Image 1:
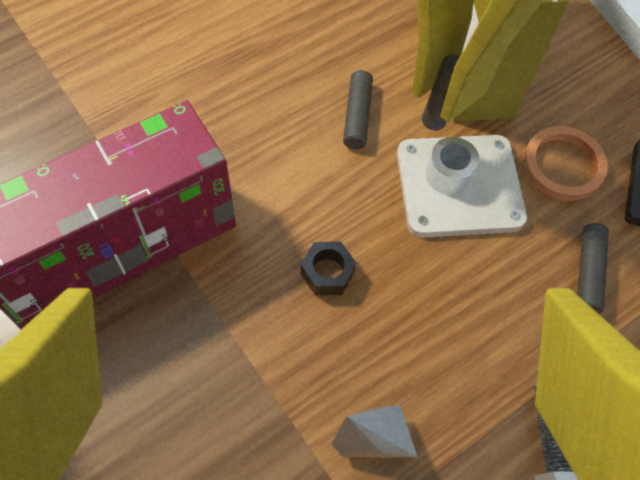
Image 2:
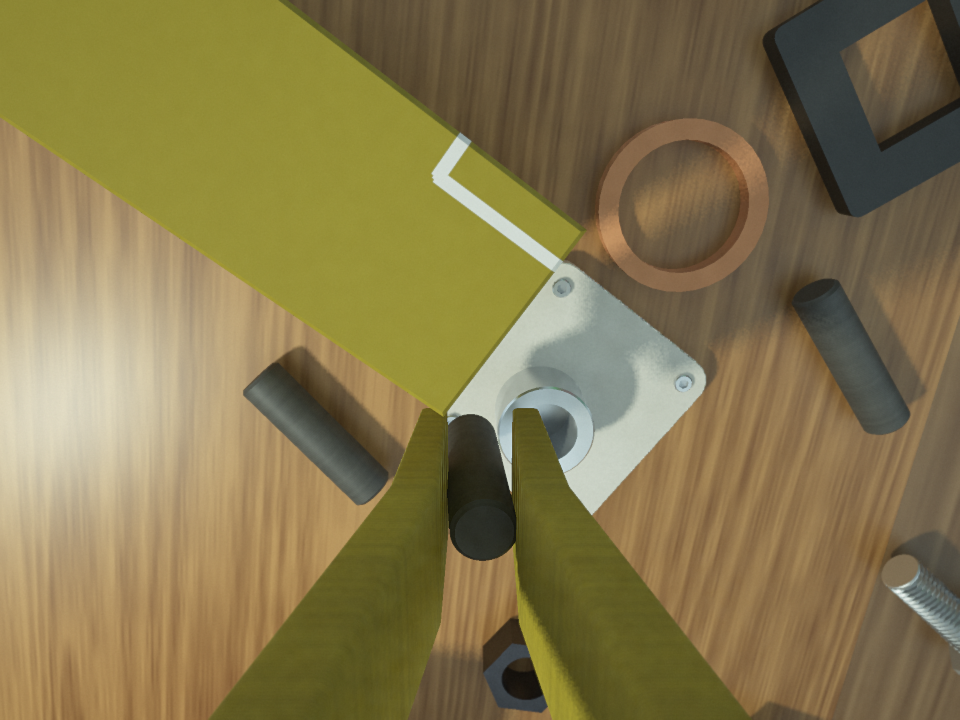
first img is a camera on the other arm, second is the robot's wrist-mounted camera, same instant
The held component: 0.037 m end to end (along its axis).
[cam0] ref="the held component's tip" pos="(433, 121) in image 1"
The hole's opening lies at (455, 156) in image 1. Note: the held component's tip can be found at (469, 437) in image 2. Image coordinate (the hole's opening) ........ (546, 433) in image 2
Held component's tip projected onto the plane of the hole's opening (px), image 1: (431, 130)

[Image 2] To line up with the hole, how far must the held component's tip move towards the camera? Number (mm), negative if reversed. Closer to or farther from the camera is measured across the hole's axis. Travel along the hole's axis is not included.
-4.2
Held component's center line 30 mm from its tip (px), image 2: (480, 509)
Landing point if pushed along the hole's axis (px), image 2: (469, 425)

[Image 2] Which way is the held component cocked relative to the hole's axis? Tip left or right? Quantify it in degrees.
Left, 3.3 degrees

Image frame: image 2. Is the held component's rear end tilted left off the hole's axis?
No
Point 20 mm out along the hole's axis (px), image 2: (557, 475)
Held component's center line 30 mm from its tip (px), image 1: (451, 76)
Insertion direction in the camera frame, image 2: [-0.02, -0.29, 0.96]
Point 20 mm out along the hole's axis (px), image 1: (465, 128)
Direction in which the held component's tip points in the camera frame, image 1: [-0.08, 0.41, 0.91]
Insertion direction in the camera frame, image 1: [-0.03, 0.44, 0.90]
